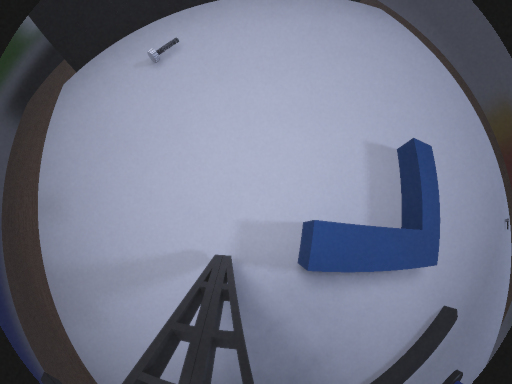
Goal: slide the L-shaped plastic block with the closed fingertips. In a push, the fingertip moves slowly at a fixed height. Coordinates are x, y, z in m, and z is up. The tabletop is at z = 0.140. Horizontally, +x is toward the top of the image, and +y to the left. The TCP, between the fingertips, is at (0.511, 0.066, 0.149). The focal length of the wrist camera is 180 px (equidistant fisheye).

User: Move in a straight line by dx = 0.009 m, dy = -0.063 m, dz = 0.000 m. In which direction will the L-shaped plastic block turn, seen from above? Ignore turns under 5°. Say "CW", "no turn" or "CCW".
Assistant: no turn
